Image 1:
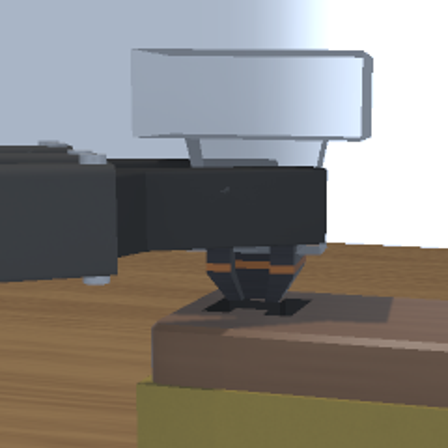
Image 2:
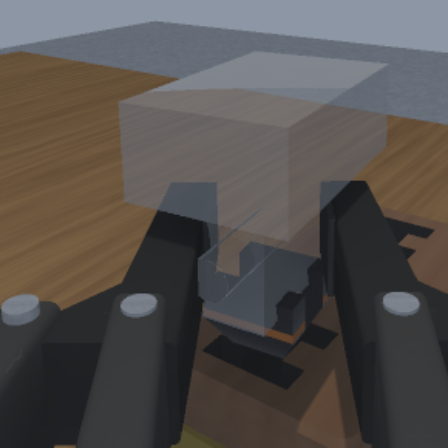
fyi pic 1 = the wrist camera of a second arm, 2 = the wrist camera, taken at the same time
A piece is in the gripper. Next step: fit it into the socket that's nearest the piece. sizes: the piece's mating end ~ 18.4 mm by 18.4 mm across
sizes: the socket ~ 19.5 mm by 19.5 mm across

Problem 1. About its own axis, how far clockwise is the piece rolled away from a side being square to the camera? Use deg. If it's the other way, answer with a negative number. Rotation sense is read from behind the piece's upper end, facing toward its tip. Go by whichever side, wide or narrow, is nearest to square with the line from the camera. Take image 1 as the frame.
10
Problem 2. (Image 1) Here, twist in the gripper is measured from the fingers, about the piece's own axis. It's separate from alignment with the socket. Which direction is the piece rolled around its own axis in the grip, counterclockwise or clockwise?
Clockwise
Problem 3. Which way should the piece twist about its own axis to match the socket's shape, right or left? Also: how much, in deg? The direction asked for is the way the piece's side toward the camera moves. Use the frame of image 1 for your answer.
6 degrees left
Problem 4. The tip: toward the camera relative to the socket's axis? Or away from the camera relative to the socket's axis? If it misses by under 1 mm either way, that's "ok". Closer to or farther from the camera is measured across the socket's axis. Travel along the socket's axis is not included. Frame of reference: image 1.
ok
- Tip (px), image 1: (257,296)
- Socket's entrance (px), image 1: (258,305)
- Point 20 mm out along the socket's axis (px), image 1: (259,212)
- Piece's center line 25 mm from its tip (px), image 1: (258,180)
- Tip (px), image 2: (270,334)
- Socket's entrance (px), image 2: (271,341)
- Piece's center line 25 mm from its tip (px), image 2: (269,216)
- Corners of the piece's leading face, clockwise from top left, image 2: (259,312), (307,326), (283,358), (232,341)
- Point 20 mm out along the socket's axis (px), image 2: (270,249)
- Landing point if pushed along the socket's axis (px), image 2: (270,342)
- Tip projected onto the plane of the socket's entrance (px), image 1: (257,305)
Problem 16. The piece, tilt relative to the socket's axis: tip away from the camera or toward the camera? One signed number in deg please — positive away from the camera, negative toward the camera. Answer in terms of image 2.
0
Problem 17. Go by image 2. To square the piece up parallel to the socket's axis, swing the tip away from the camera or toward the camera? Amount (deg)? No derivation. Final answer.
0 degrees
